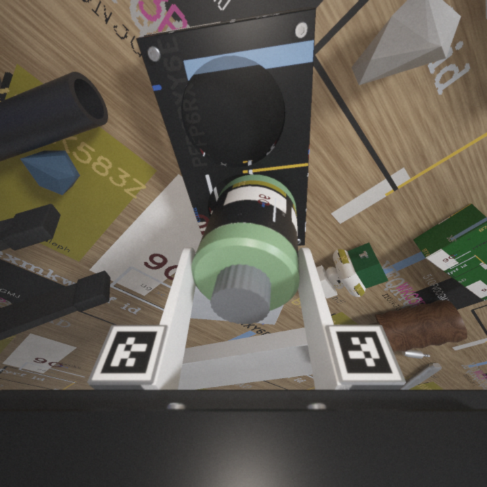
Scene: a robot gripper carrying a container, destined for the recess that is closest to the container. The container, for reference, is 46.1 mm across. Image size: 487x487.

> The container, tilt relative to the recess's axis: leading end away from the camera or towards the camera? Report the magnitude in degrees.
4° away

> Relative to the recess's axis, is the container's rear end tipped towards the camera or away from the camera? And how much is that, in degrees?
4° towards

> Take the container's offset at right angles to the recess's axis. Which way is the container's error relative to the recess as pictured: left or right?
Right

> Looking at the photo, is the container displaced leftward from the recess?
No

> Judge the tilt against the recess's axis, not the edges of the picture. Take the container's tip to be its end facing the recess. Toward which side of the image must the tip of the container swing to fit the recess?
Left

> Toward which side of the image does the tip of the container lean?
Right

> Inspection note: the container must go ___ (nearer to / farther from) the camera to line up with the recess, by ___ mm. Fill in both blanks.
Farther from, 3.1 mm

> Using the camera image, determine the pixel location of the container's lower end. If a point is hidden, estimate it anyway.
(256, 210)

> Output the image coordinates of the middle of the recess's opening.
(247, 209)

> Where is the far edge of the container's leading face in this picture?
(256, 238)

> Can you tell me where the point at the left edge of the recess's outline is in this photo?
(208, 210)

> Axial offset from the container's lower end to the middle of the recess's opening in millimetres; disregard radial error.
5.0 mm

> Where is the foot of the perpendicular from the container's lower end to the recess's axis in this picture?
(247, 214)

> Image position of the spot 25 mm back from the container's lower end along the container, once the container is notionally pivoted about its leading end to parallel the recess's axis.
(257, 239)

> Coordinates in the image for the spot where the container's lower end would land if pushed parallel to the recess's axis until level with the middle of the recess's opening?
(255, 205)
